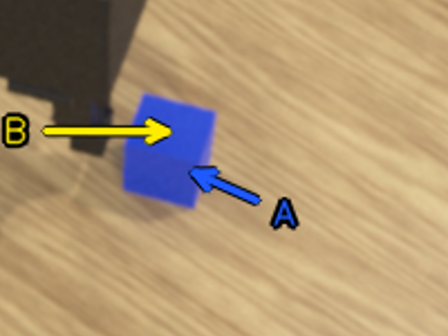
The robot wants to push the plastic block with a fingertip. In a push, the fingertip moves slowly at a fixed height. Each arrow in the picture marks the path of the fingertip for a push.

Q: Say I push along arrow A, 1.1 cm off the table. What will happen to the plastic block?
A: It slides along with almost no turn.
